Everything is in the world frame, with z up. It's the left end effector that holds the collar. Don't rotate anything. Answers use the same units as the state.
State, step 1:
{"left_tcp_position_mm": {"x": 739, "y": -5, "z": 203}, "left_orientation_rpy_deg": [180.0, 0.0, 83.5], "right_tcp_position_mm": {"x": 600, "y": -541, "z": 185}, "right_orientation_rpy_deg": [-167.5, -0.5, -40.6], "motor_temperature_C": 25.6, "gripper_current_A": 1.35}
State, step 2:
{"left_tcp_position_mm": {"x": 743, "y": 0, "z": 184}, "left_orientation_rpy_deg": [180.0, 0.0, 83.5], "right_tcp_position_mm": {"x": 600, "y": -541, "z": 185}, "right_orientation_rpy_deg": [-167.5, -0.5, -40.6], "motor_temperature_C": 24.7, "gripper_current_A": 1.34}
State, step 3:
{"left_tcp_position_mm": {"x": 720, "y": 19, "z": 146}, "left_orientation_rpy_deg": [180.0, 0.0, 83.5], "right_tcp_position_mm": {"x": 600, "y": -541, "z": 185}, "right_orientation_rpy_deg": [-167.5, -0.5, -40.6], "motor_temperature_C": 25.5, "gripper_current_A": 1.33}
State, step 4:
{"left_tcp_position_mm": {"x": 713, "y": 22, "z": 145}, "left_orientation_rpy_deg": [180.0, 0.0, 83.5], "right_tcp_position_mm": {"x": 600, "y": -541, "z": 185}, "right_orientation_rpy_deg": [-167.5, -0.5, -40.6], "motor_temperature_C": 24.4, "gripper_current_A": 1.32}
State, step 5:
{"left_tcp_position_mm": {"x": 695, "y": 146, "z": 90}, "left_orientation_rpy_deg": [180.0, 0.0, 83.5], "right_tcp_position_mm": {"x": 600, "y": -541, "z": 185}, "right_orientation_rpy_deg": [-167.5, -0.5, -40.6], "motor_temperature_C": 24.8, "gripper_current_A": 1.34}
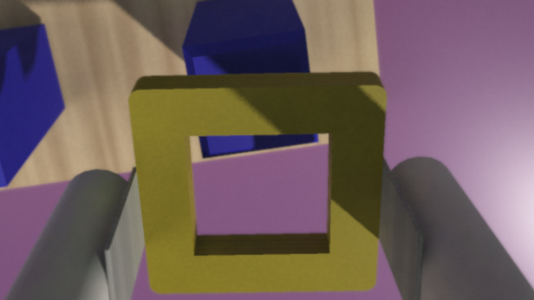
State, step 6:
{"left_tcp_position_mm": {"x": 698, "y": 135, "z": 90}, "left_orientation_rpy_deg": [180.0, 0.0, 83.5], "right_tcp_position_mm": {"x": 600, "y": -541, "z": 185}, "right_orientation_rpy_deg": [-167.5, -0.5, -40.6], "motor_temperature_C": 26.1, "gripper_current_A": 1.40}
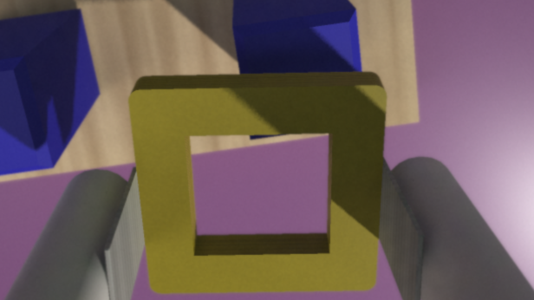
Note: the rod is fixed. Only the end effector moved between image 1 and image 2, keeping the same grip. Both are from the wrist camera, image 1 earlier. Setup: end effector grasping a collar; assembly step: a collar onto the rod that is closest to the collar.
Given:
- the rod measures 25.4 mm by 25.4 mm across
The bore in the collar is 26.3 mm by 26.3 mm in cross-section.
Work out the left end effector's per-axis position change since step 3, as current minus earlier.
{"x": -22, "y": 116, "z": -56}

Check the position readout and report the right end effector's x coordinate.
600
